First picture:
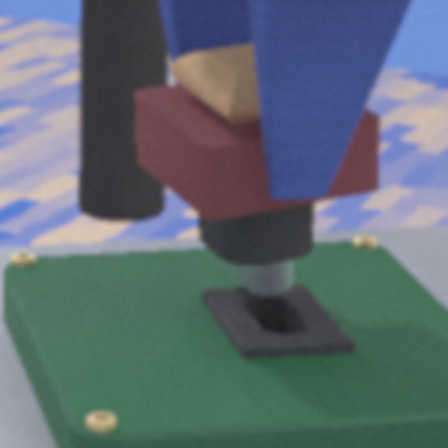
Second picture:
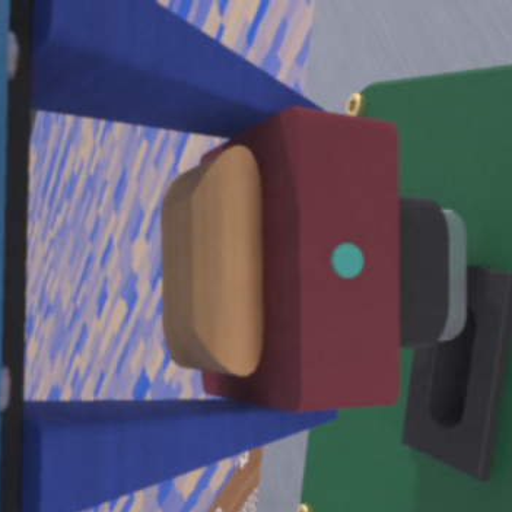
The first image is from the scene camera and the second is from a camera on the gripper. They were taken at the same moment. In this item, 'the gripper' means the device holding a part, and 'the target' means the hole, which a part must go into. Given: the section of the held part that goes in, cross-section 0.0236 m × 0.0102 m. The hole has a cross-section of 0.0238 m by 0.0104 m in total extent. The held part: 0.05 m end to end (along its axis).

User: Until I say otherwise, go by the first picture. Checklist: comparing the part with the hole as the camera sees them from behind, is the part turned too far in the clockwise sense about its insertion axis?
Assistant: No

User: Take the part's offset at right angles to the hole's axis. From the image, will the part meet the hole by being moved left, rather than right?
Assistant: No

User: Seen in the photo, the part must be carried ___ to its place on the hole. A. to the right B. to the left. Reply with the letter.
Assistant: A

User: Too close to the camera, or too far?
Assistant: Too far.

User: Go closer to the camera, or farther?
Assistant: Closer.

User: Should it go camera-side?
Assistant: Yes.

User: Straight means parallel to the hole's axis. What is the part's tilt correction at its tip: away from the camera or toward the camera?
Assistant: The tip needs 4° toward the camera.

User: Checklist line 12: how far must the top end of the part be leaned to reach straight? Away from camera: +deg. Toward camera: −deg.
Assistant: 4°

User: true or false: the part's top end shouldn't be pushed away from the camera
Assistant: false

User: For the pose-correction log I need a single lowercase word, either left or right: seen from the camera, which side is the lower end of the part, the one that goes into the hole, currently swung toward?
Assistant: right

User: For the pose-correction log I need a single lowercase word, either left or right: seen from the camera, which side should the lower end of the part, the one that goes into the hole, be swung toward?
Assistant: left
